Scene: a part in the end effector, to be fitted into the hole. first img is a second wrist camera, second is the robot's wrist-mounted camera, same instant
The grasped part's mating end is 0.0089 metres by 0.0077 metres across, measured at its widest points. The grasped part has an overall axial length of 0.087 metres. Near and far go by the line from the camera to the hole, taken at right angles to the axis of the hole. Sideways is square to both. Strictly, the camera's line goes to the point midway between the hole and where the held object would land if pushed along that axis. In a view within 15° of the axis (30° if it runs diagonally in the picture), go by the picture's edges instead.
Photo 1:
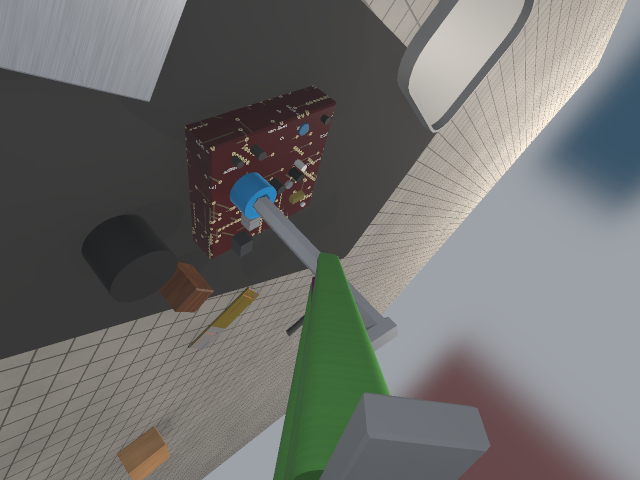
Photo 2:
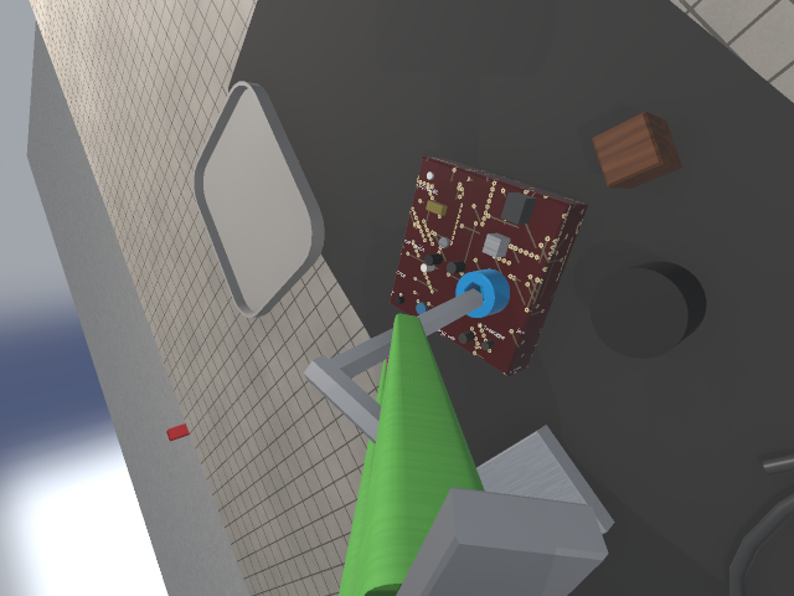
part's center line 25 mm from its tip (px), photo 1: (291, 236)
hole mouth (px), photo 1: (261, 203)
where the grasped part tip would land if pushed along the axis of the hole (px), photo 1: (259, 202)
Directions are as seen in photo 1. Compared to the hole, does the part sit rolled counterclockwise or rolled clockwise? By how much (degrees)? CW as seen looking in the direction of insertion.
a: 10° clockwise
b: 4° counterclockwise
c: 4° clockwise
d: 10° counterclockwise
a
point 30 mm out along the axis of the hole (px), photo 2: (427, 306)
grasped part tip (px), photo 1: (260, 203)
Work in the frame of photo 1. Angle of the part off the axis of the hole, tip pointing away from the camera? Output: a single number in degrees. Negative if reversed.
8
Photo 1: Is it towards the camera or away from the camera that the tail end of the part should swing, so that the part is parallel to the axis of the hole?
away
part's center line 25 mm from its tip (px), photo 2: (440, 316)
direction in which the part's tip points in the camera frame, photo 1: [-0.62, -0.63, 0.47]
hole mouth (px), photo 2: (474, 295)
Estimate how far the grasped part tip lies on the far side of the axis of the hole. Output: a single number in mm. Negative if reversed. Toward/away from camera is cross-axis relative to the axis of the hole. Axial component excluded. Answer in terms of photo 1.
-1.4
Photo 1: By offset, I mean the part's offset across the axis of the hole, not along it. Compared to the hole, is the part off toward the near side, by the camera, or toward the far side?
Toward the near side, 1.4 mm.
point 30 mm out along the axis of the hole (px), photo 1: (303, 243)
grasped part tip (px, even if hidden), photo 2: (475, 298)
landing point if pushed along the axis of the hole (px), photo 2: (475, 298)
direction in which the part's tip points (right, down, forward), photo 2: [0.63, -0.27, 0.73]
